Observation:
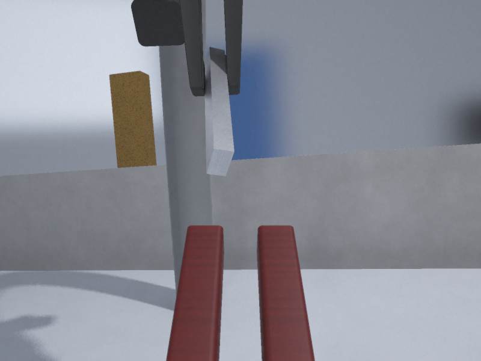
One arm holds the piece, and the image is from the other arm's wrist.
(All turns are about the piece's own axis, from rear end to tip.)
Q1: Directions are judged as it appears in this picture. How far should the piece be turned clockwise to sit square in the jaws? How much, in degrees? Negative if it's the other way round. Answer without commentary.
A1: -17
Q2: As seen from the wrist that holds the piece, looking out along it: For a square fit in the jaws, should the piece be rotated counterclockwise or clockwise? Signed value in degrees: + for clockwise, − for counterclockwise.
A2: 17
